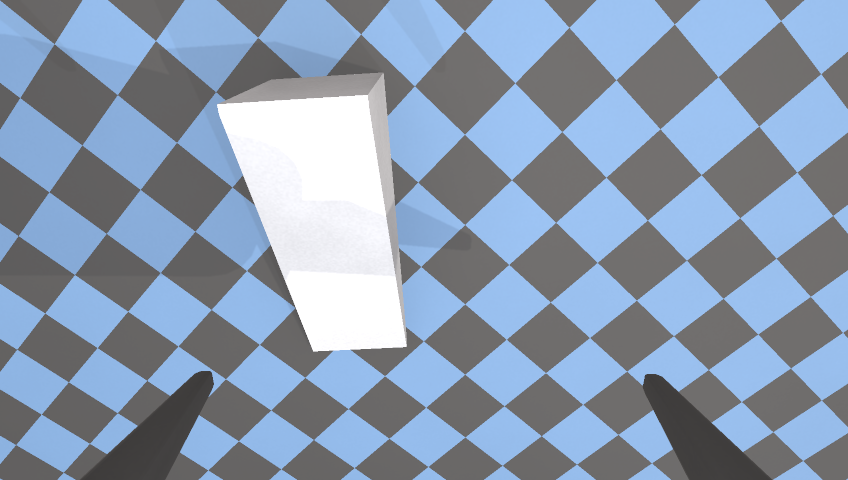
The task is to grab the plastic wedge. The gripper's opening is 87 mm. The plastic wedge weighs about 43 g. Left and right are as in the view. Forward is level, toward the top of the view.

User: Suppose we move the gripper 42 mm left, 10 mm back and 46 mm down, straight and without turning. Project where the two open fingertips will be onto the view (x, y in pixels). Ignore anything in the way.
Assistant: [131, 307] and [434, 309]

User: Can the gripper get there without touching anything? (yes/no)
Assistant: yes

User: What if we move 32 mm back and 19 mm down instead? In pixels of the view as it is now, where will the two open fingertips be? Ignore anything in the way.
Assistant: [256, 434] and [595, 436]

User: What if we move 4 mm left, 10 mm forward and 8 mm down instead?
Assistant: [203, 313] and [619, 316]

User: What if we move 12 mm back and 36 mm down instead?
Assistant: [269, 331] and [591, 333]

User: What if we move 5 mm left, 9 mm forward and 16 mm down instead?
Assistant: [213, 301] and [602, 303]

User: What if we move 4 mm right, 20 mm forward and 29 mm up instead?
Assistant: [148, 389] and [773, 394]

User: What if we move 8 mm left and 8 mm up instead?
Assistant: [157, 403] and [616, 406]

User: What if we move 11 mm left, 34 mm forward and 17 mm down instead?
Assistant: [166, 194] and [588, 196]

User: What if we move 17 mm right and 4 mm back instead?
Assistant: [299, 395] and [725, 398]
